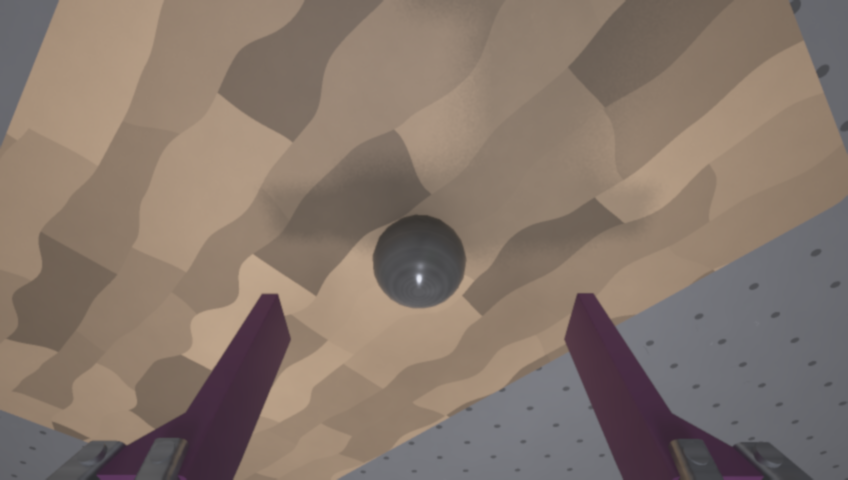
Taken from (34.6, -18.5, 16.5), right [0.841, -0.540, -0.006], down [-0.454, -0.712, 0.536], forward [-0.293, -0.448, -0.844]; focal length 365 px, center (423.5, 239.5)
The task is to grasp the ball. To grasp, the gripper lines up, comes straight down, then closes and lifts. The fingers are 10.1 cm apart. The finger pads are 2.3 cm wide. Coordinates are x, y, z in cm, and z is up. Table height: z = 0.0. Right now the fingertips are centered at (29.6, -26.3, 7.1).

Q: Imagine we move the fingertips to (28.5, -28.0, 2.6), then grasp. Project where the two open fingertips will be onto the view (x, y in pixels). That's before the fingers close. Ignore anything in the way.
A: (323, 283) and (530, 282)

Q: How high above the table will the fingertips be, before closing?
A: 2.6 cm

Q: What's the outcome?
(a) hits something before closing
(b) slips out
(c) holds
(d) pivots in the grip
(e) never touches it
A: c

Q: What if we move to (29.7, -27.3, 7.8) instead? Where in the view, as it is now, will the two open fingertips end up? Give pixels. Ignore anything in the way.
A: (301, 349) and (590, 349)

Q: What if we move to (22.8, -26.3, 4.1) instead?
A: (202, 328) and (413, 328)

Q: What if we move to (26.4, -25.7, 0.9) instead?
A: (271, 249) and (466, 249)

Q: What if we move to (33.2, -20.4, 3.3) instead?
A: (276, 91) and (572, 89)

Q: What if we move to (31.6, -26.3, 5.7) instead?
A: (335, 269) and (607, 269)

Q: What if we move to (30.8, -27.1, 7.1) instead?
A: (325, 317) and (611, 317)

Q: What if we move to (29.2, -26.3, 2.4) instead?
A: (311, 249) and (528, 248)
